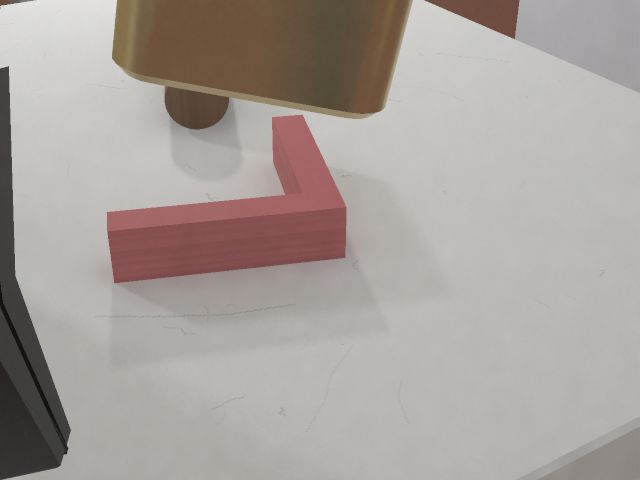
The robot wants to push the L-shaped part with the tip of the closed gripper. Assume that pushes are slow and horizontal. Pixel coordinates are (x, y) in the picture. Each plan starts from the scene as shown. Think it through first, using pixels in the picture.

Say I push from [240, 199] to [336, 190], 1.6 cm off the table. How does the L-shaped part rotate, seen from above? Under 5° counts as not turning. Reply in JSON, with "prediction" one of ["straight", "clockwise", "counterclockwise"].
Center of mass: [264, 206]
The line of the push goes through the center of mass.
That leaves almost no lever to turn it.
Answer: {"prediction": "straight"}

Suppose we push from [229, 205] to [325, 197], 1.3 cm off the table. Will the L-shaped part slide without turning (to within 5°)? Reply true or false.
Center of mass: [264, 206]
Looking along the push, its line passes 0.1 cm left of the center of mass.
That leaves almost no lever to turn it.
Answer: true
